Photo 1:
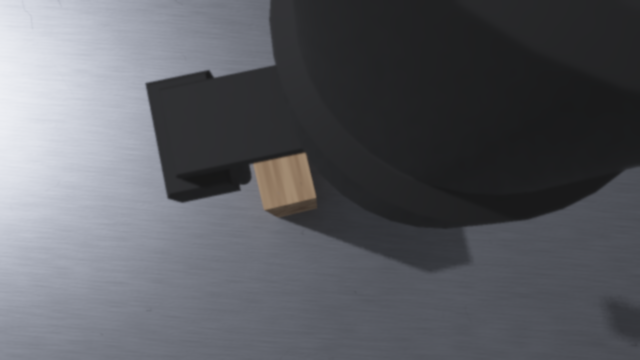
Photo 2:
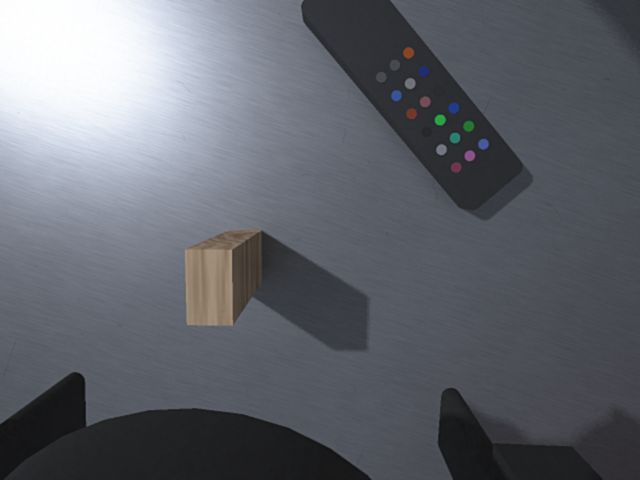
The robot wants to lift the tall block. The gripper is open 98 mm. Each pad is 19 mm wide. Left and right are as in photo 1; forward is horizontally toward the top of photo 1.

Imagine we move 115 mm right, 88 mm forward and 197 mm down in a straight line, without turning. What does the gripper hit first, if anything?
Nothing
